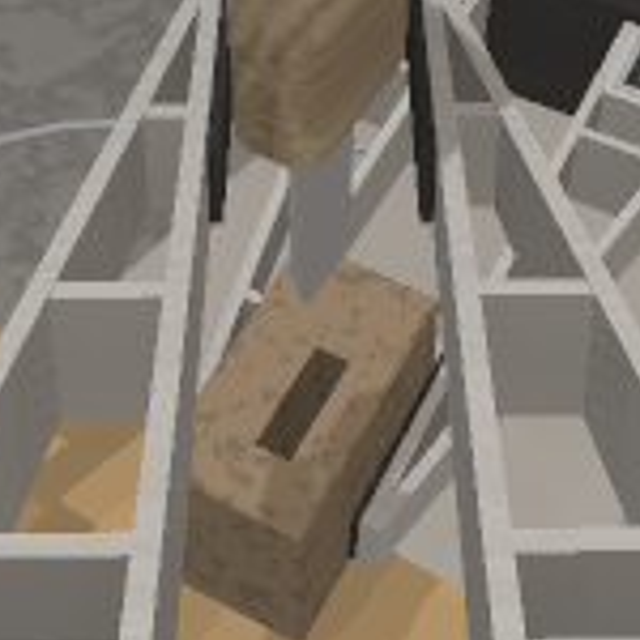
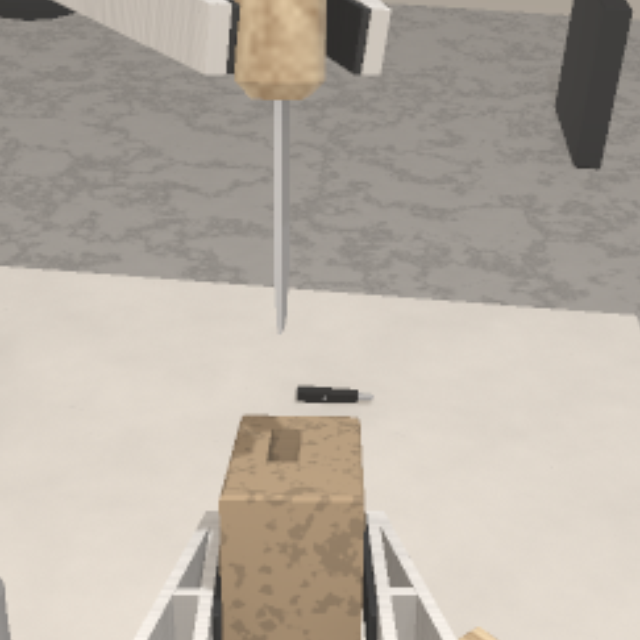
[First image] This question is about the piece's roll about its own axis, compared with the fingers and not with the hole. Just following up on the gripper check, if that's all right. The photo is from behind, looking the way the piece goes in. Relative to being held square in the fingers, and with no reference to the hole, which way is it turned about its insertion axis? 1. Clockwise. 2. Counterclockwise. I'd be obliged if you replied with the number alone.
1
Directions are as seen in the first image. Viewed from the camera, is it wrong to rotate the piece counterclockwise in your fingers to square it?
No
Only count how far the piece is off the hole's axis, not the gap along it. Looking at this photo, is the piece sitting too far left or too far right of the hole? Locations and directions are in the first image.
It's sitting too far right.
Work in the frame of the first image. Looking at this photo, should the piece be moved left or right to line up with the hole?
It should be moved left.
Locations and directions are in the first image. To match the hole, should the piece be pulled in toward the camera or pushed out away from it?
Pulled in
